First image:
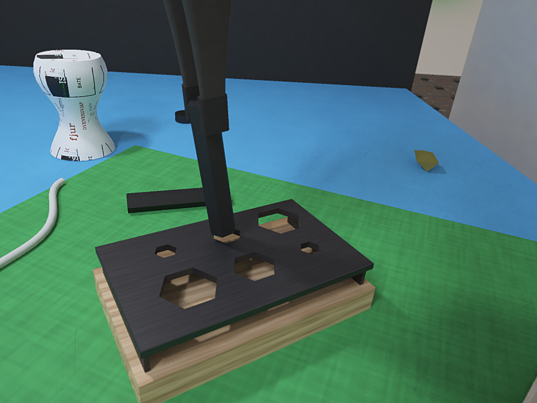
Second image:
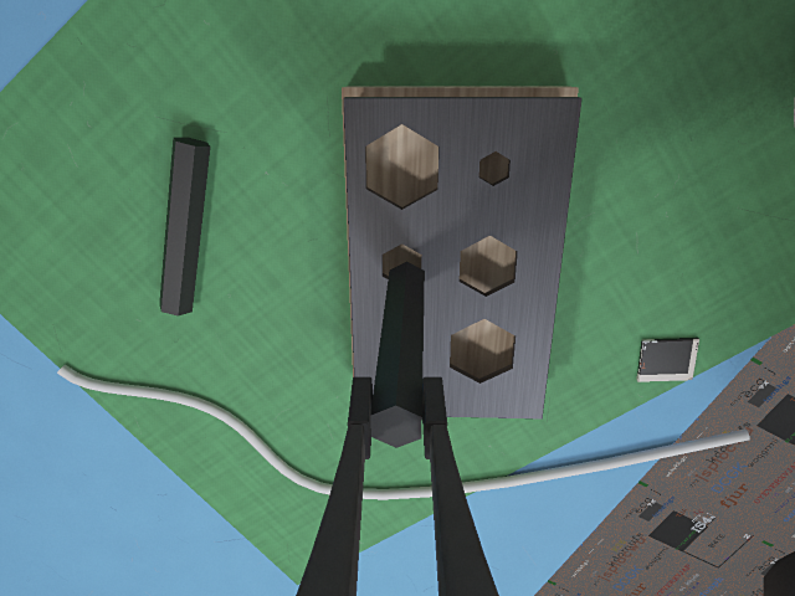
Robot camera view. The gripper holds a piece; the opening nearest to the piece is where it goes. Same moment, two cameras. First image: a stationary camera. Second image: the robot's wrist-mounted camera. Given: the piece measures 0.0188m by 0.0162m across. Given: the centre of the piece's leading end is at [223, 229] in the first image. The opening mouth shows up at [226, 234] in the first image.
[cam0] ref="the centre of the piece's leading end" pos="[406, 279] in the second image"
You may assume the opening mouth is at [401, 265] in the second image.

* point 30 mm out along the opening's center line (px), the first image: [227, 198]
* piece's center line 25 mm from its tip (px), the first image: [218, 200]
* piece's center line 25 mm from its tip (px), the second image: [404, 308]
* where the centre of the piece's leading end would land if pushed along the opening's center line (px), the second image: [407, 274]
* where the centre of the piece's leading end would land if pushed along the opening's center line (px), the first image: [223, 237]
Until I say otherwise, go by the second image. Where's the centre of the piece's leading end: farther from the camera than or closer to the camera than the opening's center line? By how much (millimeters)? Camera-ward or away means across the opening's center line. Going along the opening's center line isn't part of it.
4 mm farther
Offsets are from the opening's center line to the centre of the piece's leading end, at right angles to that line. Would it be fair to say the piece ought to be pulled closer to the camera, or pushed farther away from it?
pulled
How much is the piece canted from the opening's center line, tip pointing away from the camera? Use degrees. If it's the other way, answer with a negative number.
-9
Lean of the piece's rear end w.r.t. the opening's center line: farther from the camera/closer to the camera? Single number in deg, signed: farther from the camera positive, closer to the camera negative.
9
